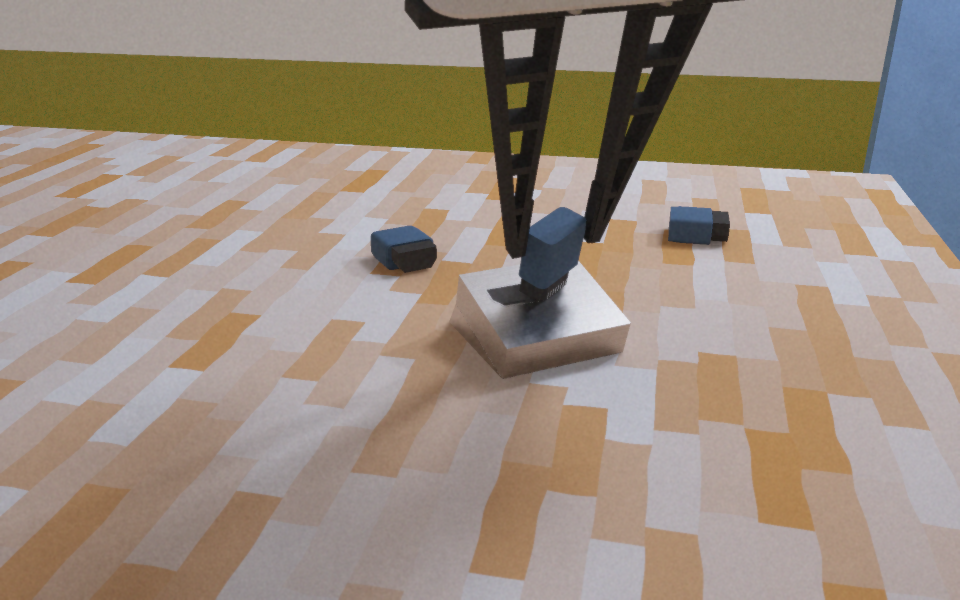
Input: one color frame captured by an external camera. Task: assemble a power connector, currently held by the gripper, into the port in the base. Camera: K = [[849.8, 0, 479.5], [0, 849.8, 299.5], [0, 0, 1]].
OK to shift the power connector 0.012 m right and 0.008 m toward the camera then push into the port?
Not yet. That move goes the wrong way. Tilt the power connector's tail end 3° away from the camera, pivoting on its tip. Twist it 27° clockwise, as seen from its tail end. Shift the power connector 0.012 m left and 0.008 m toward the camera. Then push it straight in.
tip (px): (545, 286)
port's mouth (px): (515, 294)
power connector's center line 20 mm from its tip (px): (552, 250)
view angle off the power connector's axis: 51°
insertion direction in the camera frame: [-0.10, 0.79, 0.61]
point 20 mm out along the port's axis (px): (521, 256)
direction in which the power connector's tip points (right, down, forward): [-0.10, 0.75, 0.66]
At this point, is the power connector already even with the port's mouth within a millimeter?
yes
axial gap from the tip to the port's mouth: 0.001 m
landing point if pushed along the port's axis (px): (544, 287)
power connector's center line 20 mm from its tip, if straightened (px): (552, 248)
